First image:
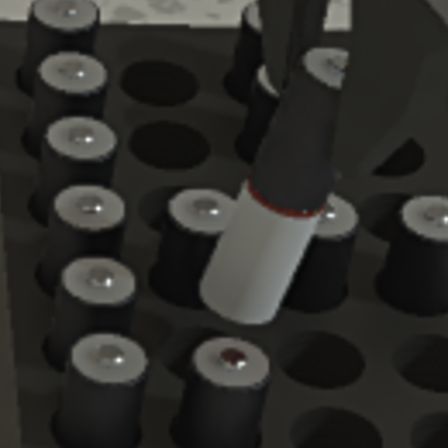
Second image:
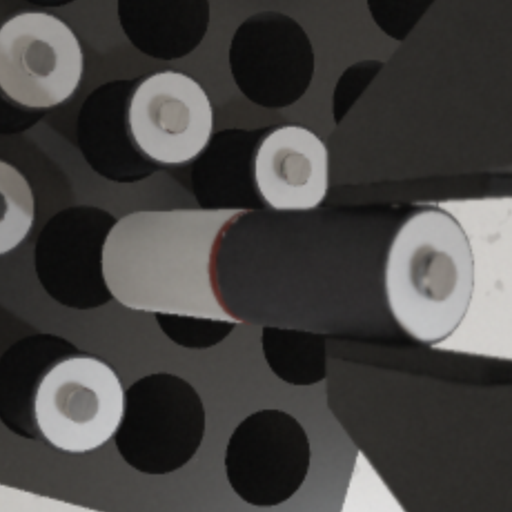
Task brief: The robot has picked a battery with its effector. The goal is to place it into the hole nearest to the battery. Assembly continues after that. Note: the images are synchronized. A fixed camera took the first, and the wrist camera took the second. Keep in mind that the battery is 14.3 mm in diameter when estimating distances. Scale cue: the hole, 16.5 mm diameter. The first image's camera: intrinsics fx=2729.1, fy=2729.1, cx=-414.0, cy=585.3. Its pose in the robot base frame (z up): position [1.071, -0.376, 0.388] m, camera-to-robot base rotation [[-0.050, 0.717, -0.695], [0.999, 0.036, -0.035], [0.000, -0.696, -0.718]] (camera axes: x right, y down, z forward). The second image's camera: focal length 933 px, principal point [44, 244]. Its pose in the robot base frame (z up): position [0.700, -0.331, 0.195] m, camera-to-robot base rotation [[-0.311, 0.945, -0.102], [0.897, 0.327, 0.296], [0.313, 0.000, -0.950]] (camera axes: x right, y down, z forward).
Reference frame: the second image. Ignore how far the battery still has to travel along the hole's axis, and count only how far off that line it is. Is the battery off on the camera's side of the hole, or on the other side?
the other side
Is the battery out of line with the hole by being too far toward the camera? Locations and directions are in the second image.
No
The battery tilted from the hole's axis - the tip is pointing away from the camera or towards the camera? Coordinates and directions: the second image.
towards
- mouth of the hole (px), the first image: [202, 355]
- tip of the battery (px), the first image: [236, 300]
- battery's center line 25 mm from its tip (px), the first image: [287, 189]
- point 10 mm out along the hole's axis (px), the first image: [211, 313]
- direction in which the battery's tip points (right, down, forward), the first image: [-0.19, 0.71, 0.68]
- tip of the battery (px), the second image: [141, 260]
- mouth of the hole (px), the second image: [83, 257]
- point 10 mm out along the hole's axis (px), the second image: [107, 258]
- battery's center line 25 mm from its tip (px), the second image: [259, 266]
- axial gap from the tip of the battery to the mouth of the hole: 12.4 mm
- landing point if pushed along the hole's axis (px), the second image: [109, 259]
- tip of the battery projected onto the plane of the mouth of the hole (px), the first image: [225, 352]
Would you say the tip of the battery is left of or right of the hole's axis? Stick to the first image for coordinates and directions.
right
